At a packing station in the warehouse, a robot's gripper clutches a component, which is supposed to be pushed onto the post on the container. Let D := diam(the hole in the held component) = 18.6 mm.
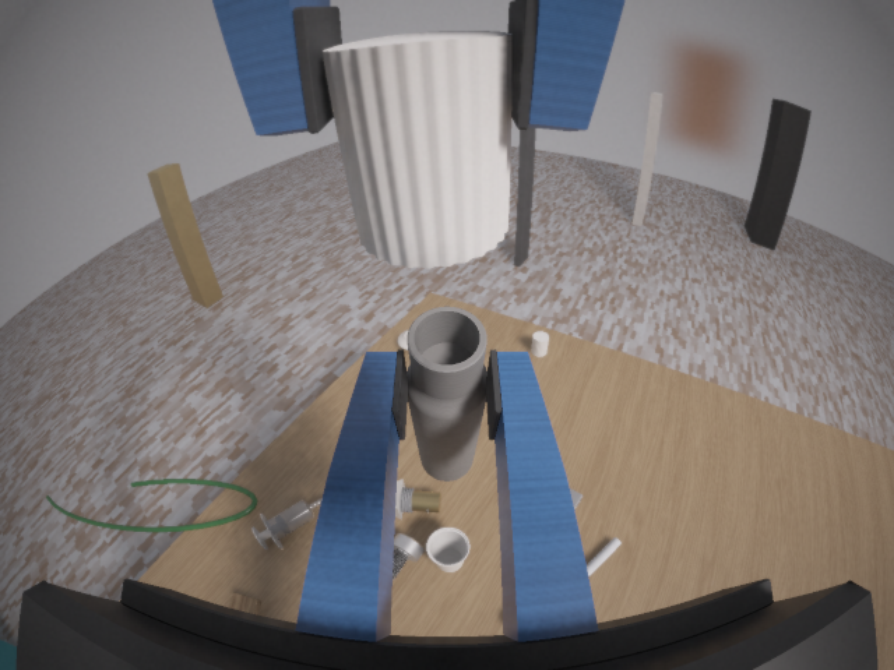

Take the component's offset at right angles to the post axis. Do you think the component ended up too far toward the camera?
No
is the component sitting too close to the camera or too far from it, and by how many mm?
too far from the camera, 1.6 mm
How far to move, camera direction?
1.6 mm toward the camera.
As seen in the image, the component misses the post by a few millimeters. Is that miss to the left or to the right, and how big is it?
To the left, 2.1 mm
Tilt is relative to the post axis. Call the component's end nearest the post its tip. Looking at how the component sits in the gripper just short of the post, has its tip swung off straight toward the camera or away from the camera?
Its tip has swung 7° toward the camera.
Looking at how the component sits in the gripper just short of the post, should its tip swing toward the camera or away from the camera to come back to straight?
Its tip should swing 7° away from the camera.
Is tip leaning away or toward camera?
toward
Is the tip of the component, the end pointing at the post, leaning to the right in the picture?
Yes
